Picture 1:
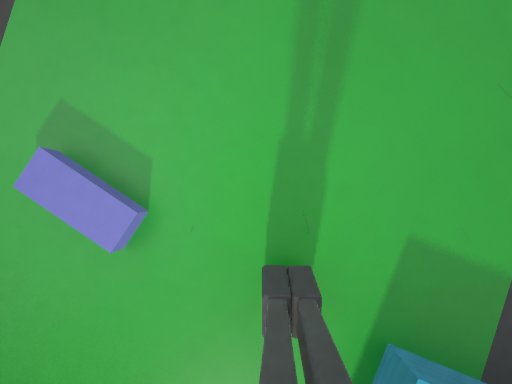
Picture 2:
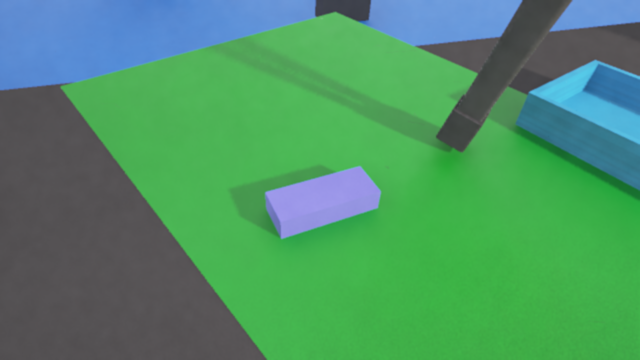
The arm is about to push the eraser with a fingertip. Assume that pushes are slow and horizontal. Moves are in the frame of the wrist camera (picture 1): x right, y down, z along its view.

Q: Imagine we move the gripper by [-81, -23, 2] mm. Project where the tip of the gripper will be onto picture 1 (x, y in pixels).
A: [101, 228]

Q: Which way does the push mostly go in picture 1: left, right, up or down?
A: left

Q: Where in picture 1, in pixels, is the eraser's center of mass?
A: [83, 199]

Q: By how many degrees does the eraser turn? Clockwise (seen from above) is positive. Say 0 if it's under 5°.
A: 13
